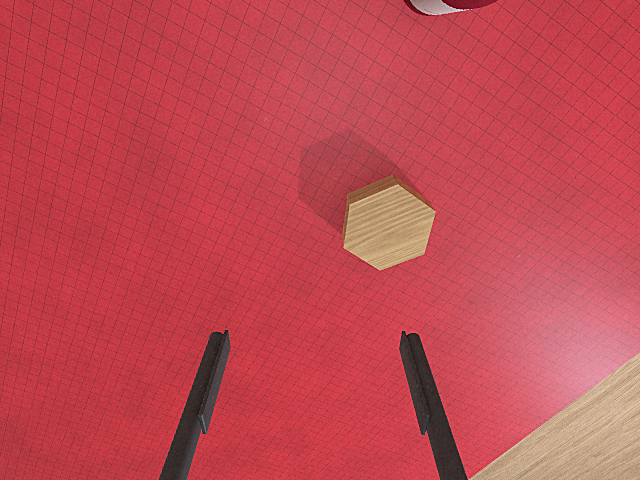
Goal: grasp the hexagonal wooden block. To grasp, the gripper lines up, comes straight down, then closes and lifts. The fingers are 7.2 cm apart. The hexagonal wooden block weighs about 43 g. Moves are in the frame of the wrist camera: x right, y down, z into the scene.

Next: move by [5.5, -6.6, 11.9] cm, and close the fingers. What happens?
It's held firmly, and lifts cleanly.
